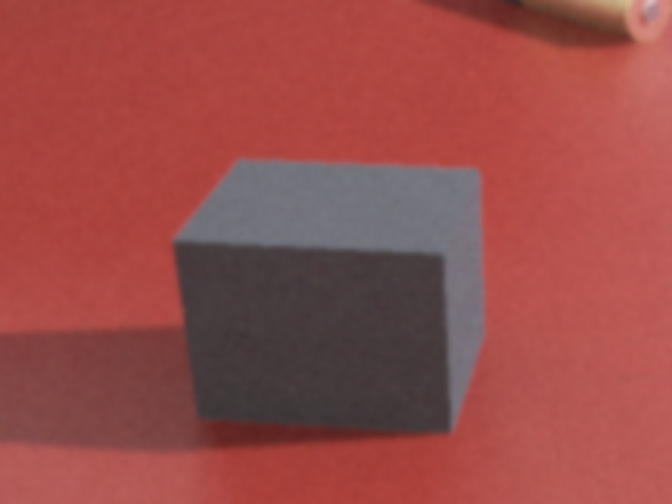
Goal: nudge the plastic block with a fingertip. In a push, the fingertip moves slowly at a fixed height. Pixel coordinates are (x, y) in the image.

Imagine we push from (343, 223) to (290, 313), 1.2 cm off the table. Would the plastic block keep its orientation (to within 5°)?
No
